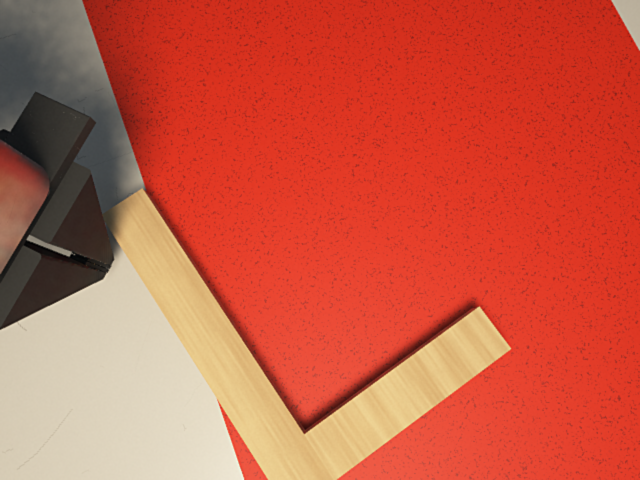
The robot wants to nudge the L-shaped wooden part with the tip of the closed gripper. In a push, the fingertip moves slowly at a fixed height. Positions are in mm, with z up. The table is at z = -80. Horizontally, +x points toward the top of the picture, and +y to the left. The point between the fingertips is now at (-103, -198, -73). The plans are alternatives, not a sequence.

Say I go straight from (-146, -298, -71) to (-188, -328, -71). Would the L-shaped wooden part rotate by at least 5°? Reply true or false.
false

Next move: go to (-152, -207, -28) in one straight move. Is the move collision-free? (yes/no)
yes

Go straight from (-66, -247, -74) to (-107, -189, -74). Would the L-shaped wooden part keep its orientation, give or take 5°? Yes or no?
No
